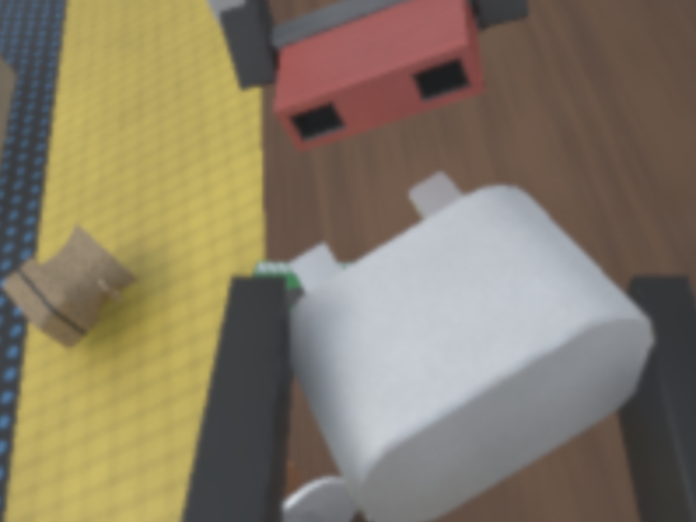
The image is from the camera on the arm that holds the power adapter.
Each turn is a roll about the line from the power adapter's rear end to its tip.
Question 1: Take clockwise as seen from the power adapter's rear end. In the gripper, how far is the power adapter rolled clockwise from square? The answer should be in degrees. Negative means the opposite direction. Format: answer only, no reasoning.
-22

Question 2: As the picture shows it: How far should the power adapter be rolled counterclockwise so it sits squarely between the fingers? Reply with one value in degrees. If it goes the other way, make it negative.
-22
